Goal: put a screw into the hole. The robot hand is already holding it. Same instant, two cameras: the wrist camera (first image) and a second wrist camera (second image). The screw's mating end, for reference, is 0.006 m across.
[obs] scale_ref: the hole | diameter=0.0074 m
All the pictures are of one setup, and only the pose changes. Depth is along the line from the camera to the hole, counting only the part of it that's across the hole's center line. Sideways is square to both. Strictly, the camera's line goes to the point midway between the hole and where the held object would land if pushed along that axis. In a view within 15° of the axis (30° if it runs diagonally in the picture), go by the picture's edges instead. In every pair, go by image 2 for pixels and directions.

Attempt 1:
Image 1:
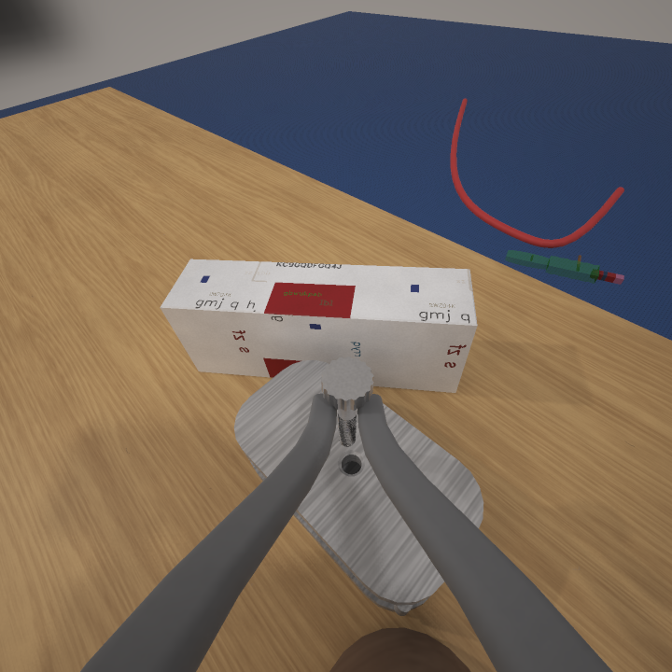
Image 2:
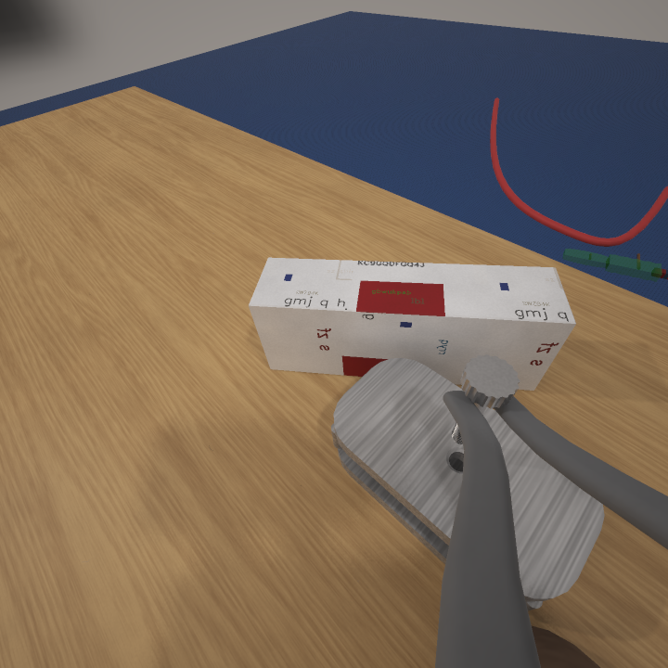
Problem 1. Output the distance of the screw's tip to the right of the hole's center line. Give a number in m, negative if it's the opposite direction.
-0.0033
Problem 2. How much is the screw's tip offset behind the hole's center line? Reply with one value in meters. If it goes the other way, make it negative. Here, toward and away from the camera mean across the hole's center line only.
0.0034
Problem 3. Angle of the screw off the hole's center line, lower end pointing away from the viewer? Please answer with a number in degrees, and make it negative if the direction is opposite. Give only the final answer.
-2
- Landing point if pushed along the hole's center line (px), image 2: [454, 448]
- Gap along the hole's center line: 0.0096 m

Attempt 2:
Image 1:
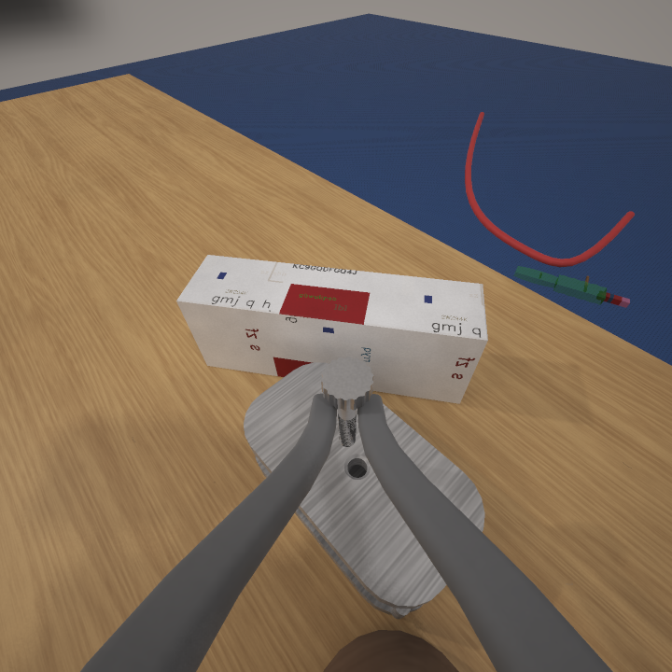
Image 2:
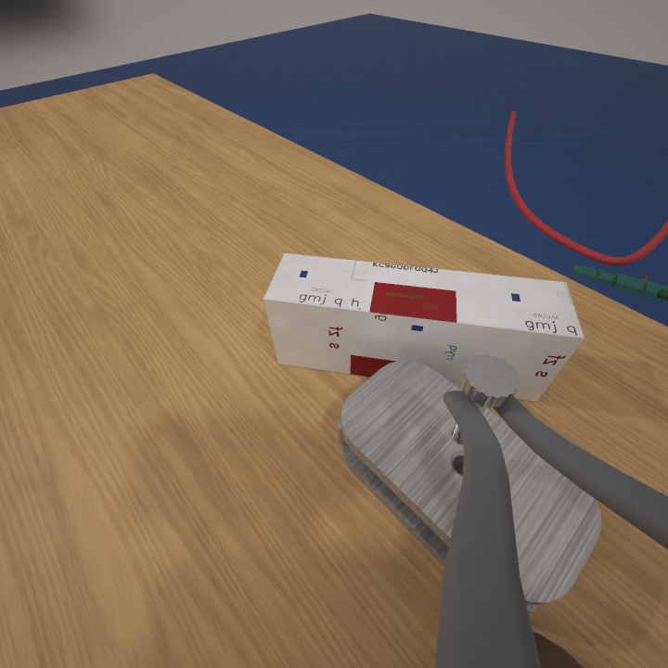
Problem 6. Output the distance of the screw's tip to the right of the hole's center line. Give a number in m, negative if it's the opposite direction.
-0.0055
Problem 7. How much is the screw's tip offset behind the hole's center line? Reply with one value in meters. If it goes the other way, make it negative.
0.0011
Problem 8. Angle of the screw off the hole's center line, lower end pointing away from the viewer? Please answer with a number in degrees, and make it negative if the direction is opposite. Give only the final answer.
0
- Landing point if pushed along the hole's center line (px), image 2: [451, 452]
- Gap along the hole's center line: 0.0134 m
